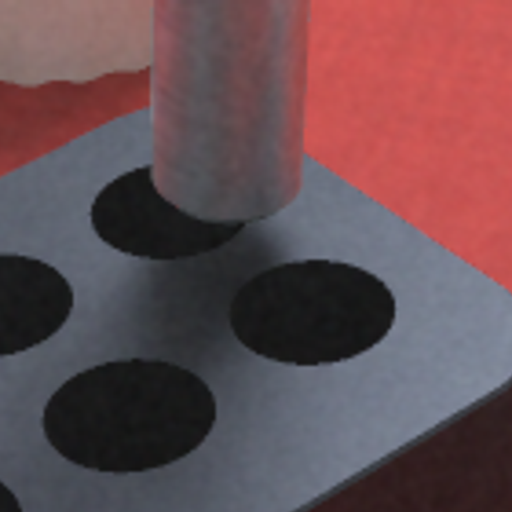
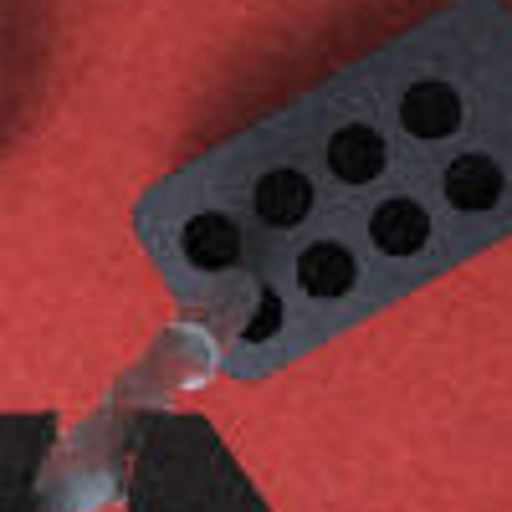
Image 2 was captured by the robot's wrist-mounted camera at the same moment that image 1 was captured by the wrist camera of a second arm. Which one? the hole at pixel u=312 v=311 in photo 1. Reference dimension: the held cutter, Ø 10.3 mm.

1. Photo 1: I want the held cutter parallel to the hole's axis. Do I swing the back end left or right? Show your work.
Leading end at [226, 191]
10 mm back along its center line: [230, 59]
If it were straight, that would be at [213, 64]
The difference has a component of 17.5 px right
At about 15.09 px/mm, that's 17.5 / 15.09 = 1.2 mm
Its back end leans asin(1.2 / 10) = 7° that way, so its leading end points left
Answer: left

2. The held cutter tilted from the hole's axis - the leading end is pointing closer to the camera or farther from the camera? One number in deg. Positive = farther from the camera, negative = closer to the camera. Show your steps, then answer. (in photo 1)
If it were straight, the held cutter would be seen about 55° from end-on
It's seen about 58° from end-on
Its back end leans 58 - 55 = 3° farther from the camera, so its leading end points closer to the camera
Answer: -3

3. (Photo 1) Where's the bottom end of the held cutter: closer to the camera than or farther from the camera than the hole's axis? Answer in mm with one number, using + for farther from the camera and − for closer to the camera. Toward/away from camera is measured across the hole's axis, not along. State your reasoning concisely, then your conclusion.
Leading end at [226, 191], hole at [312, 311]
Gap along the axis ≈ 3.8 mm
Pushed straight in, it lands at [231, 236]
Its miss has a component of 81.2 px farther from the camera
Scale that way ≈ 8.95 px/mm
Offset = 81.2 / 8.95 = 9.1 mm
Answer: +9.1
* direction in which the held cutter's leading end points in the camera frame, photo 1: [-0.10, 0.69, 0.72]
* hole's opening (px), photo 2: [211, 241]
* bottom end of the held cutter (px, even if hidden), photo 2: [233, 294]
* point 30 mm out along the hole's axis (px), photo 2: [203, 258]
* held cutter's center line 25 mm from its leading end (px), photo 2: [212, 321]
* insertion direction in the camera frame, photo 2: [0.06, -0.11, 0.99]
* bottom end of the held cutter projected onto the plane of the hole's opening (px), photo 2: [234, 291]

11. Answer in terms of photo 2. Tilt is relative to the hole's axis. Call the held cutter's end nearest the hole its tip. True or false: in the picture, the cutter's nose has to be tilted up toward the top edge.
False

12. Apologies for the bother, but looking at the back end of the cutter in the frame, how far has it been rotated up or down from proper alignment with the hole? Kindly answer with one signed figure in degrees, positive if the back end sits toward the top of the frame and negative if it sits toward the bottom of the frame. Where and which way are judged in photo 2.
-3°
